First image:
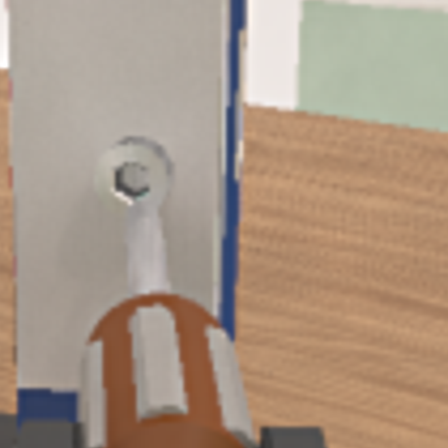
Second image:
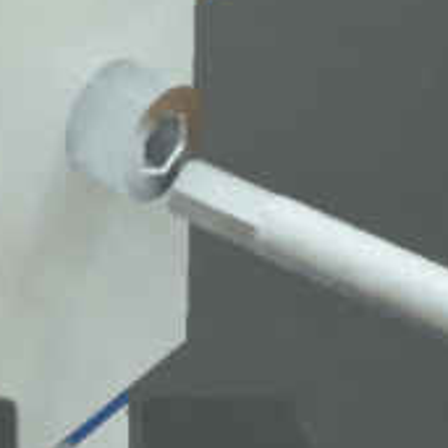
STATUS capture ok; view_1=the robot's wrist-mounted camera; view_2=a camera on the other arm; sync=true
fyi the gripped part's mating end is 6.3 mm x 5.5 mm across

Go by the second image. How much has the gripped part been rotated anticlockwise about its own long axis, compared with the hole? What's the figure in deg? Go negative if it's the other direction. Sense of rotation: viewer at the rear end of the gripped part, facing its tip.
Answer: 0
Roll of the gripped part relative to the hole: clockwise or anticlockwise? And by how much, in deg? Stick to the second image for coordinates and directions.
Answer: 0 degrees
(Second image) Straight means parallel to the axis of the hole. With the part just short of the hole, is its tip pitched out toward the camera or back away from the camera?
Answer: Out toward the camera
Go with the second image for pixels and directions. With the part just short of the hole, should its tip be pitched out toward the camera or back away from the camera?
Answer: Back away from the camera
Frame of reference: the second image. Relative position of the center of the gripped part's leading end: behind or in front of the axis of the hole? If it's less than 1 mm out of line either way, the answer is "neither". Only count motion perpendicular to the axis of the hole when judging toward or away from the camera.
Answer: Behind
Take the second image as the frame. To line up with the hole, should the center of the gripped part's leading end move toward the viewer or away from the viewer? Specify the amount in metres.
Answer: 0.0052 m toward
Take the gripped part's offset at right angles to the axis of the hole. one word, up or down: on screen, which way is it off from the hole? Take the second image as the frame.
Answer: down
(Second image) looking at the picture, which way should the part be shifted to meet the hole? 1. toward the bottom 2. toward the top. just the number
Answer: 2
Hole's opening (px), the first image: (131, 181)
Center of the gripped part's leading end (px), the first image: (141, 216)
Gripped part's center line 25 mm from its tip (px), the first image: (147, 269)
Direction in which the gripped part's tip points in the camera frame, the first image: [-0.06, -0.50, 0.87]
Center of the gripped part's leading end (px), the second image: (180, 184)
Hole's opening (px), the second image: (164, 143)
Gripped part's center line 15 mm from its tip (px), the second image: (313, 244)
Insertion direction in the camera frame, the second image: [-0.74, -0.36, 0.57]
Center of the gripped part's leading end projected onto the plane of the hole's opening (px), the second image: (175, 181)
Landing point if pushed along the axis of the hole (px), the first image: (141, 215)
